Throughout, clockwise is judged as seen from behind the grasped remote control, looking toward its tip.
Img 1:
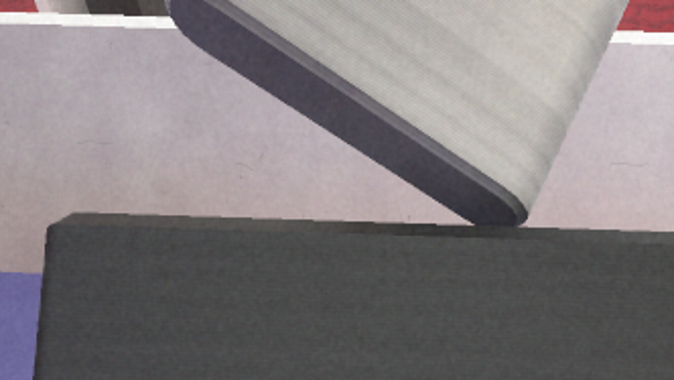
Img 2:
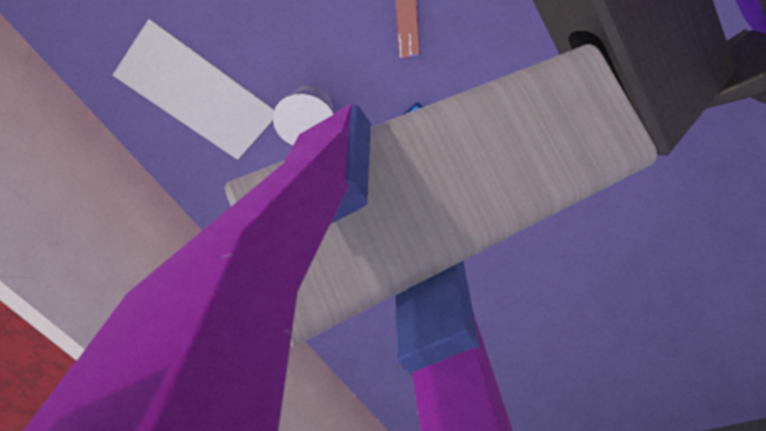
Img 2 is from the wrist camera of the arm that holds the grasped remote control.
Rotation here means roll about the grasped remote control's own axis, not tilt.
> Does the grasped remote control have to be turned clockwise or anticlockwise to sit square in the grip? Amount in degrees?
clockwise, 31°
